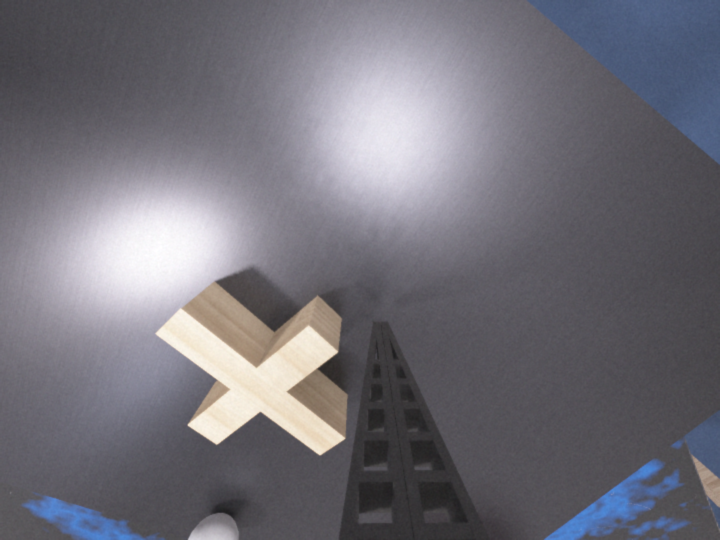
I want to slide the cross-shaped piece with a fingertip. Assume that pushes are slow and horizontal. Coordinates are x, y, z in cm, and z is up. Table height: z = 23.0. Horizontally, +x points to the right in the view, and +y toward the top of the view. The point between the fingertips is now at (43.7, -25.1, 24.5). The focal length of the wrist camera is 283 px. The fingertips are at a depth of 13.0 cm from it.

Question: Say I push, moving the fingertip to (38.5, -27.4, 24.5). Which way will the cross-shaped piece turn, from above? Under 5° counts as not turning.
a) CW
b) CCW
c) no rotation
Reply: b

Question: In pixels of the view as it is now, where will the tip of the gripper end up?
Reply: (271, 365)

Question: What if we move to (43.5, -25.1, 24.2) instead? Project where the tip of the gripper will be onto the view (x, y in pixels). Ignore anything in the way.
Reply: (374, 322)
